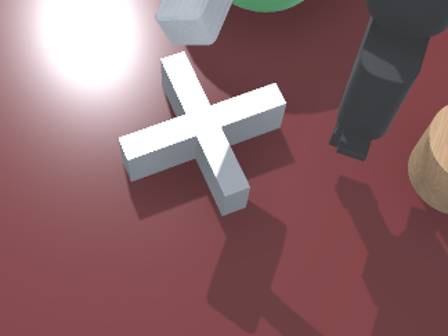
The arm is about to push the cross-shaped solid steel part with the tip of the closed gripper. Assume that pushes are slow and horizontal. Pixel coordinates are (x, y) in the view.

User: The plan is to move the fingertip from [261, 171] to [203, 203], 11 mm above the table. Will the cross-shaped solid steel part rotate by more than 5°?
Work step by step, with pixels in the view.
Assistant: In the view, it goes mostly left.
The center of mass is at [202, 132]. Projected to the push's height, it's at [202, 137].
The push's line passes below the center of mass.
Pushing left, below the center of mass, turns it clockwise.
Answer: Yes.
